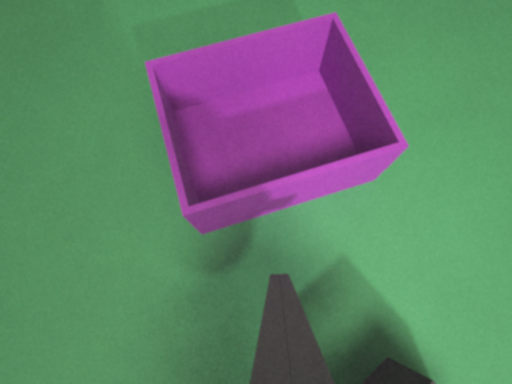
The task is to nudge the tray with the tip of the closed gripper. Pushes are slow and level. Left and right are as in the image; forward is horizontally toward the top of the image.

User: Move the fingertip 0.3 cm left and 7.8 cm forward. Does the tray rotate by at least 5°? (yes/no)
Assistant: no

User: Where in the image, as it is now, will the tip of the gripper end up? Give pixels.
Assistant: (271, 143)

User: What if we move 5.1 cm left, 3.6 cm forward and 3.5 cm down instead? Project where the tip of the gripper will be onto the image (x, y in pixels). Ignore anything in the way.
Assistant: (199, 224)

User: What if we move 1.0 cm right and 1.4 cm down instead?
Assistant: (294, 277)

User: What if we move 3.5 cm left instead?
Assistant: (213, 276)

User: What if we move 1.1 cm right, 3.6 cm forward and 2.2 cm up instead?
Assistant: (302, 199)

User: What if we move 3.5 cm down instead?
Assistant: (275, 279)

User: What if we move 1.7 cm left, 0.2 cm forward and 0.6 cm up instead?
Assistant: (247, 272)

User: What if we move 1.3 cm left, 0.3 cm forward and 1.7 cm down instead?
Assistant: (255, 273)
